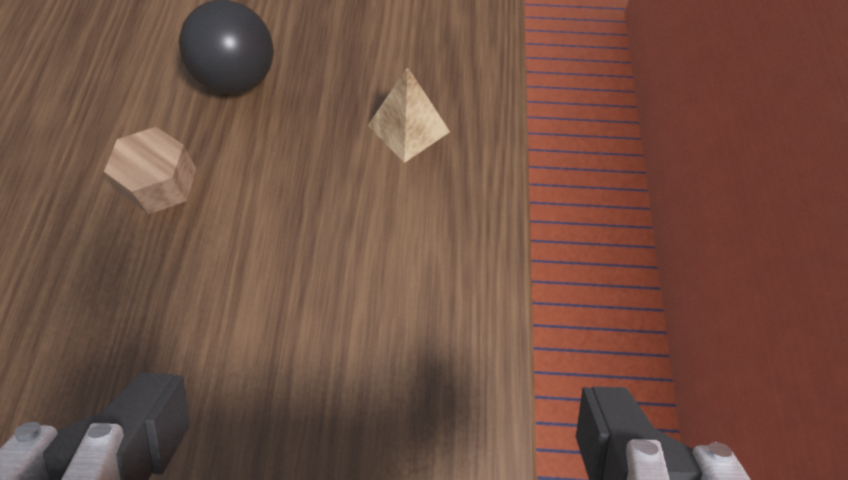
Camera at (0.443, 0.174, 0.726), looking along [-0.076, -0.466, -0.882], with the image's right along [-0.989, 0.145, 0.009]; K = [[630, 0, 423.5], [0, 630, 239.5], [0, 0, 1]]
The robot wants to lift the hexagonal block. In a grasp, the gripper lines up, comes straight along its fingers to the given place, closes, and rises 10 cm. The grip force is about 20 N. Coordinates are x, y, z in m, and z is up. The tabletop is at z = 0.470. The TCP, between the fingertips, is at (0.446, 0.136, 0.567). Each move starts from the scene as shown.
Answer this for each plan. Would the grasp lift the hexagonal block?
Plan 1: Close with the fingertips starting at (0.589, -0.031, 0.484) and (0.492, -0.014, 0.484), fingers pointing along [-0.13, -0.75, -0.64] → Yes.
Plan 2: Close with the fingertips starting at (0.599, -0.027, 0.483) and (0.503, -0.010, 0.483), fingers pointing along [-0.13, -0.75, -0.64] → Yes.
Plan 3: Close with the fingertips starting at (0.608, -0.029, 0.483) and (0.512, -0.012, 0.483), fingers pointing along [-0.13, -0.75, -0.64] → Yes.
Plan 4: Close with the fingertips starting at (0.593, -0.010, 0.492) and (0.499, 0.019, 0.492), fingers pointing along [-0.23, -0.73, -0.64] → No.
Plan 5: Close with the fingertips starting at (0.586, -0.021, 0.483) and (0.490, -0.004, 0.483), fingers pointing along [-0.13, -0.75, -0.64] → Yes.
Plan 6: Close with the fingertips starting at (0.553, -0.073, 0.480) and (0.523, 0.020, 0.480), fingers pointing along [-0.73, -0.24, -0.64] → Yes.
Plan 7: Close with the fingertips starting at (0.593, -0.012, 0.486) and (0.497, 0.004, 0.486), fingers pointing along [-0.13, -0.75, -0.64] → Yes.
